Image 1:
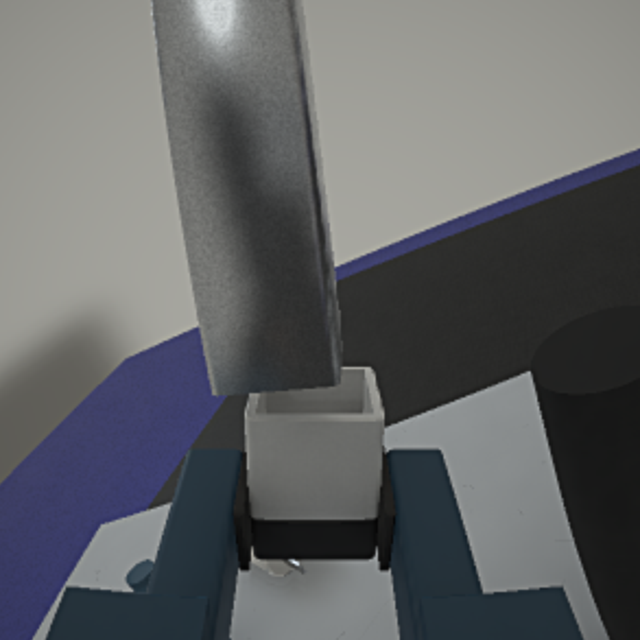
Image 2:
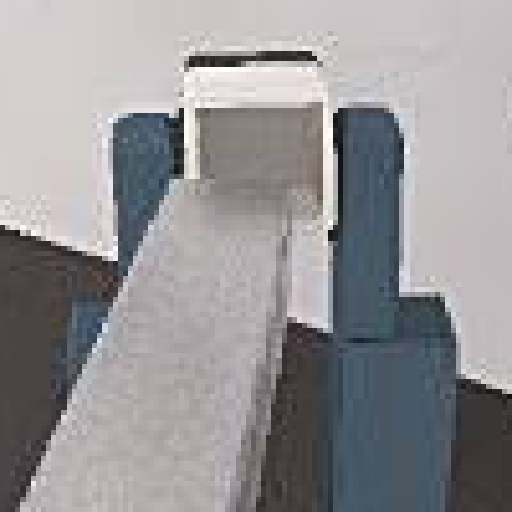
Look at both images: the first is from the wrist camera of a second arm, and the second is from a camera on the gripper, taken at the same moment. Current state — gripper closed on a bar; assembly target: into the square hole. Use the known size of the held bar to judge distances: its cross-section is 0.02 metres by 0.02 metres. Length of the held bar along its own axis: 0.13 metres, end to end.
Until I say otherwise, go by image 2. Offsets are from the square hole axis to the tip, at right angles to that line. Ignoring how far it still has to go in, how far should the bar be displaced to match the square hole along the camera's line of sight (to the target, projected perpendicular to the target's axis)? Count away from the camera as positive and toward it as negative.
-9.3 mm
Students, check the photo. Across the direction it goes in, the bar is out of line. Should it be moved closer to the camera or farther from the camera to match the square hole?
Closer
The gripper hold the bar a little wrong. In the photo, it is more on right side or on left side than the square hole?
Left side
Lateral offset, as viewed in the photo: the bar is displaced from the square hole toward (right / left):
Left
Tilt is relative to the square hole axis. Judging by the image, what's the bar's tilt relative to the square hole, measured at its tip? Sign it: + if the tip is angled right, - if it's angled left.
6.7°
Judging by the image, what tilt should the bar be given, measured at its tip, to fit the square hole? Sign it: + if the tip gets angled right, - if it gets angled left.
-6.7°
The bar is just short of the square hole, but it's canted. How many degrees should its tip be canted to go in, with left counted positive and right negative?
+6.7°
